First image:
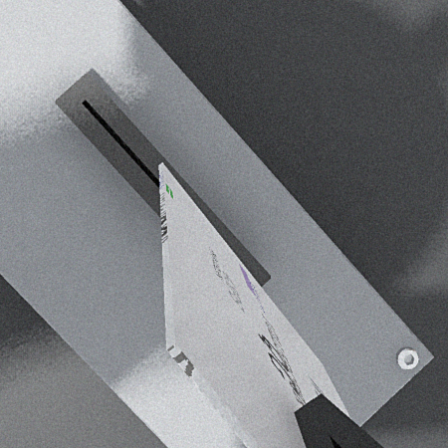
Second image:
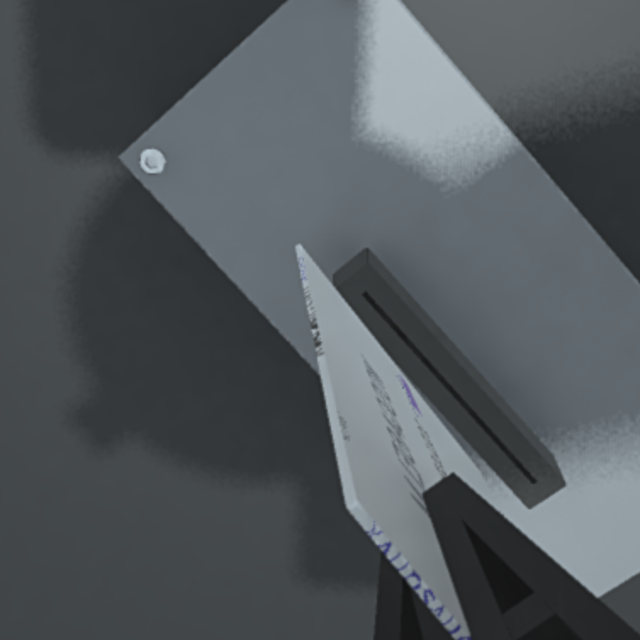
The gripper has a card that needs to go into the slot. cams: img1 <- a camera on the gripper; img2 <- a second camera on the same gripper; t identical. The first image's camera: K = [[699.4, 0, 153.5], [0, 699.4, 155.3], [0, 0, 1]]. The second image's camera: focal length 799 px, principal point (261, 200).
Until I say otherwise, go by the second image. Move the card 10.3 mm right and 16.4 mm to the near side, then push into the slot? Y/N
No. That move goes the wrong way. Tilt the card's tail end 6.9 degrees left and 3.8 degrees to the far side, pivoting on its tip. Twist it 3.7 degrees counterclockwise, as seen from its tail end. Move the card 10.3 mm right and 16.4 mm to the far side. Then guide it straight in.
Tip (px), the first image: (242, 266)
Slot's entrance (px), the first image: (165, 191)
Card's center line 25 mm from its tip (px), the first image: (260, 312)
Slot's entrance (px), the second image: (451, 389)
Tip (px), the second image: (389, 360)
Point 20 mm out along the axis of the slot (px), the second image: (465, 442)
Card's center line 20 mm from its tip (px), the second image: (409, 406)
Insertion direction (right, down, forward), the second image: [0.10, -0.24, 0.96]
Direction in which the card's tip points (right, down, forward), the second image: [0.00, -0.15, 0.99]
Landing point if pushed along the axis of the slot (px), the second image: (385, 324)
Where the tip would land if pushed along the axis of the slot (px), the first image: (225, 250)
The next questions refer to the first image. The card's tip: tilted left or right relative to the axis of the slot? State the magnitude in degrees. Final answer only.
Right, 5.8 degrees
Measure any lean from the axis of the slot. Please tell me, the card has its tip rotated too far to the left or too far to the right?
Too far to the right.
